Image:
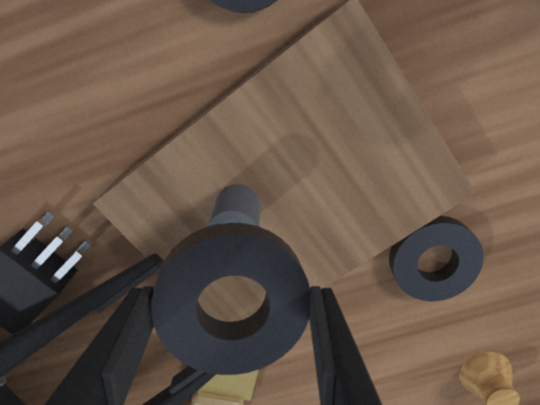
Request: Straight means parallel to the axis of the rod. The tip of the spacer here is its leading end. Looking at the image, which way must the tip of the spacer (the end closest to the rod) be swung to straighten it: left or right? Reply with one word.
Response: right
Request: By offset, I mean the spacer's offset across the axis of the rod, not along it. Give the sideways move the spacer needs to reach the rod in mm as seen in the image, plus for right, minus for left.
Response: -2.1 mm
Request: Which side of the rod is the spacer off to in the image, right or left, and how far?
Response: Right, 2.1 mm
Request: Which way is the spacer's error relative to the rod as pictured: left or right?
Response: Right
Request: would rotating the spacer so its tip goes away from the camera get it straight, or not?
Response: no
